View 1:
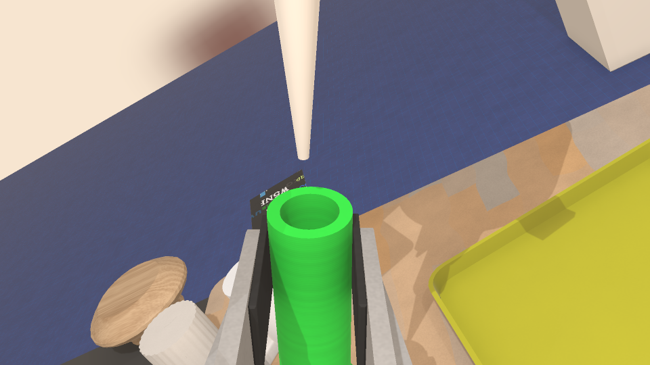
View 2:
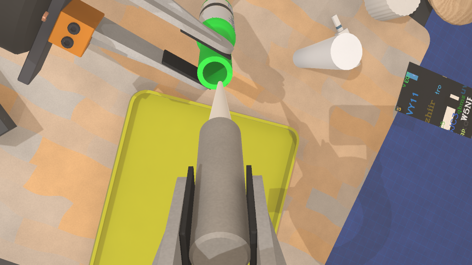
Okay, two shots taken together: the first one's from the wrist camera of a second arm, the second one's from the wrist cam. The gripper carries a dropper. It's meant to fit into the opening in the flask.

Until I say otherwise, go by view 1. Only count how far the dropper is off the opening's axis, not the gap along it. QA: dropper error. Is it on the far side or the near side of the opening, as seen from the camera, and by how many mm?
Far side, 2.6 mm

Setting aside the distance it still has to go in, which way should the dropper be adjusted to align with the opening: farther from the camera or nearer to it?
Nearer

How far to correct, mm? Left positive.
-0.9 mm
